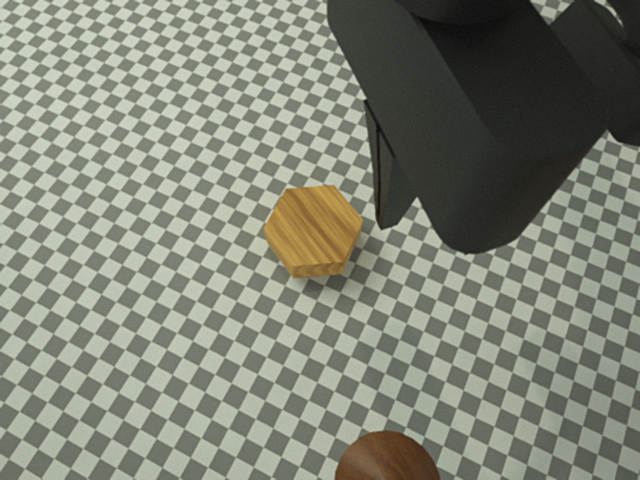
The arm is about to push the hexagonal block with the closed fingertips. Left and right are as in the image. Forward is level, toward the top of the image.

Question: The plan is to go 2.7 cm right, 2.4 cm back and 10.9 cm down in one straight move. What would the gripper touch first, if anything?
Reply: The table
